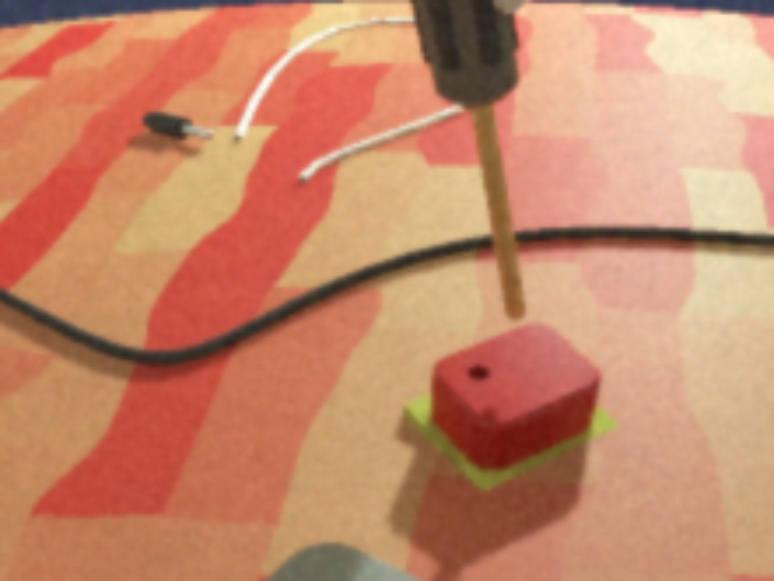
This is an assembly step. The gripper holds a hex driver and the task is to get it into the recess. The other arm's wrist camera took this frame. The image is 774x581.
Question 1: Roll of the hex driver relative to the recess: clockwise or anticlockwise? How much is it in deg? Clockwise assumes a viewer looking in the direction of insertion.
Can't tell exactly from this view: probably between 15° clockwise and 43° anticlockwise. I'd look again from closer, or from another side.
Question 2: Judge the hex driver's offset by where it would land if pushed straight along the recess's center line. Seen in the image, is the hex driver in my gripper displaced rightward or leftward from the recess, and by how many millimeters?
Rightward, 8 mm
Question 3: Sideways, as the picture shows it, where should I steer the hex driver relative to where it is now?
Further left
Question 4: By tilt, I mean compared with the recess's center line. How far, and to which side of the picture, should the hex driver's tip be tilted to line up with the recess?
12° to the left
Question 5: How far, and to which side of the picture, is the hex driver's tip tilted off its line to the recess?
12° to the right
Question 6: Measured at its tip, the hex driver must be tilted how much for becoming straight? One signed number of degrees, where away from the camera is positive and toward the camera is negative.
+3°
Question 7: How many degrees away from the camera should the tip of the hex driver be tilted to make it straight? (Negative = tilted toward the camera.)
3°
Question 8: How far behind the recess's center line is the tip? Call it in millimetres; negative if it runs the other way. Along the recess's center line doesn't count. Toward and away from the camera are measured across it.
11
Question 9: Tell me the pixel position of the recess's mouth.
(478, 372)
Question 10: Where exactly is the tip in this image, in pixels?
(516, 316)
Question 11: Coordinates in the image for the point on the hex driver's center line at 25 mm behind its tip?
(502, 228)
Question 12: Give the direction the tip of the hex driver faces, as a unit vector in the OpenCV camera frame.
[0.23, 0.72, 0.66]
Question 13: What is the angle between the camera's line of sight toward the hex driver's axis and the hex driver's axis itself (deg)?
56°
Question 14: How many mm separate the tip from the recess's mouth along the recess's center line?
10 mm
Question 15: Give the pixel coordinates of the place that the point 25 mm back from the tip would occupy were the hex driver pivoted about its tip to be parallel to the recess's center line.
(525, 232)
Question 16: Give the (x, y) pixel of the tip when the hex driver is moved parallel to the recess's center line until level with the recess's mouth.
(512, 348)
